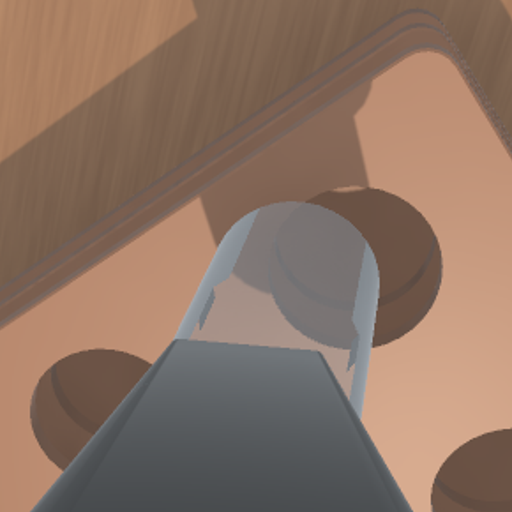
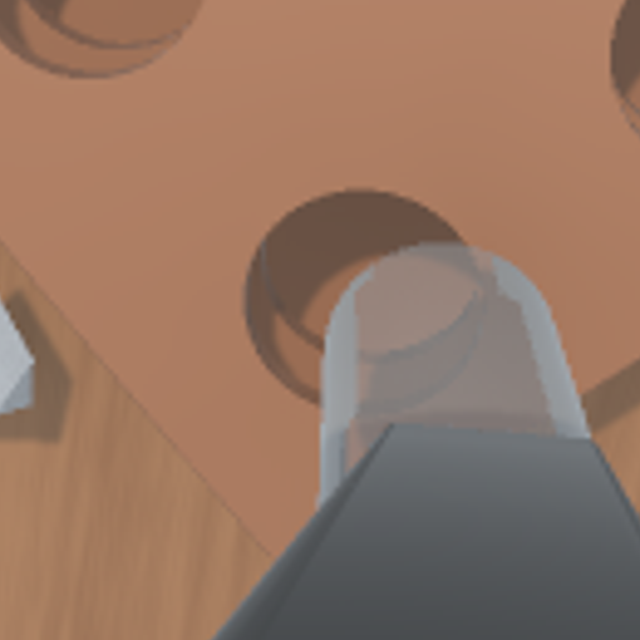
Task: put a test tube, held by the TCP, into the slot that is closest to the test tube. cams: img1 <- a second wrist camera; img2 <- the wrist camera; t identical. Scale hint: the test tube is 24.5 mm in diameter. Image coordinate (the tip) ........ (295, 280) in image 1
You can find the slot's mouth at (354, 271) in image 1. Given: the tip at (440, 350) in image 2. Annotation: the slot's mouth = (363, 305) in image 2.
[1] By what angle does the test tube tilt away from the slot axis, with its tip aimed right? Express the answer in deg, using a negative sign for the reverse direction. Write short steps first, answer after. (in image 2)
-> Tip at (440, 350)
10 mm back along its center line: (445, 387)
If it were straight, that would be at (438, 387)
The difference has a component of 7.3 px right
At about 10.05 px/mm, that's 7.3 / 10.05 = 0.7 mm
Its rear end leans asin(0.7 / 10) = 4° that way, so its tip points left
Answer: -4
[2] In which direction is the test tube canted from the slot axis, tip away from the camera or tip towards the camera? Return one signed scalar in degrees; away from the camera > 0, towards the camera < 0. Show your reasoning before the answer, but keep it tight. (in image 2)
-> If it were straight, the test tube would be seen about 22° from end-on
It's seen about 22° from end-on
Its rear end leans 22 - 22 = 0°
Answer: 0
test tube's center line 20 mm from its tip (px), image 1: (278, 338)
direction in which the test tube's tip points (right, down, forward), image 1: [0.15, -0.49, 0.86]
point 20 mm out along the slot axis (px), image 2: (349, 376)
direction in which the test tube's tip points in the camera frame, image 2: [-0.08, -0.47, 0.88]
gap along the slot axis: 8.8 mm
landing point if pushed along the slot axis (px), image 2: (442, 320)
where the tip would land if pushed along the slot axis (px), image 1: (298, 258)
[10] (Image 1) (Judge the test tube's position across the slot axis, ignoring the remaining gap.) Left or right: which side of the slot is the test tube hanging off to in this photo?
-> left
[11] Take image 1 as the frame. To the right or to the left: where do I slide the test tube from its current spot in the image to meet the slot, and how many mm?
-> To the right, 8.7 mm
